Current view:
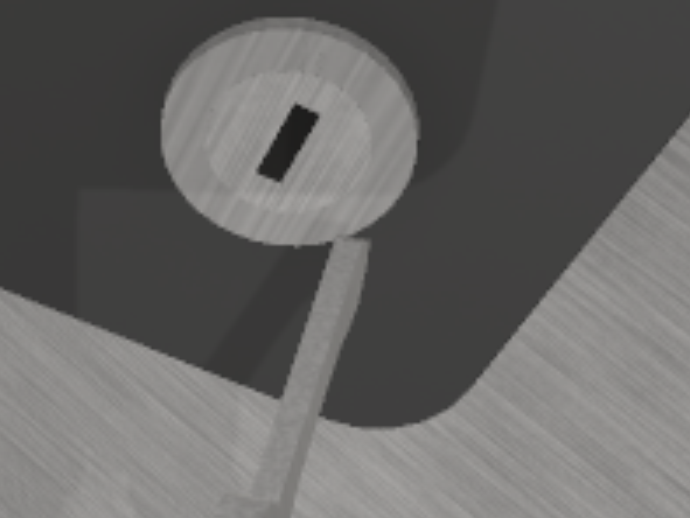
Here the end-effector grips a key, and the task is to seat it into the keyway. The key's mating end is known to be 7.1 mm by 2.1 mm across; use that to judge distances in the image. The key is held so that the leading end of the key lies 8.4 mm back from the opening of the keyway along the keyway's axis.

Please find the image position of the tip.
[355, 248]
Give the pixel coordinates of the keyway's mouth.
[287, 143]
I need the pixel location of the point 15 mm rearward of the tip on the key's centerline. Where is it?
[308, 391]
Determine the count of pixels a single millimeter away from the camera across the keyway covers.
10.7
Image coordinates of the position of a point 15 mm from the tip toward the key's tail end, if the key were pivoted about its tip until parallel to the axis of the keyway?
[337, 388]
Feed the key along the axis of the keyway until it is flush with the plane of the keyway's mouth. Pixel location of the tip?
[364, 176]
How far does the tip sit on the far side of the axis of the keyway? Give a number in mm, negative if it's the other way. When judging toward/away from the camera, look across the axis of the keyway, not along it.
2.2
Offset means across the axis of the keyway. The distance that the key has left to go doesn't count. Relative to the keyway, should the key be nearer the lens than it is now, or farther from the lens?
Nearer
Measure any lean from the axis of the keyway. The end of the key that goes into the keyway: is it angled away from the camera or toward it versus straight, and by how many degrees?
Toward the camera, 3°
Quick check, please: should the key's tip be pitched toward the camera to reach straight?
No
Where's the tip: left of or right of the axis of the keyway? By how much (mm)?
right, 6.3 mm
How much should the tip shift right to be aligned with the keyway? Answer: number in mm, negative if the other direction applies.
-6.3
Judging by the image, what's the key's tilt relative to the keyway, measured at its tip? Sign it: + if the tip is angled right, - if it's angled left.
8°
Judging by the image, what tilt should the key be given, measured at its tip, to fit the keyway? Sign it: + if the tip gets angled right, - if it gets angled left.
-8°
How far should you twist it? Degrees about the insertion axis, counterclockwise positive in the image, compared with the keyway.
-24
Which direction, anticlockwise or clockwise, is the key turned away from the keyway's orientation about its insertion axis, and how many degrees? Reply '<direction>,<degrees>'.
anticlockwise,24
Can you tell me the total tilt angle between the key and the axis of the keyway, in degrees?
8°
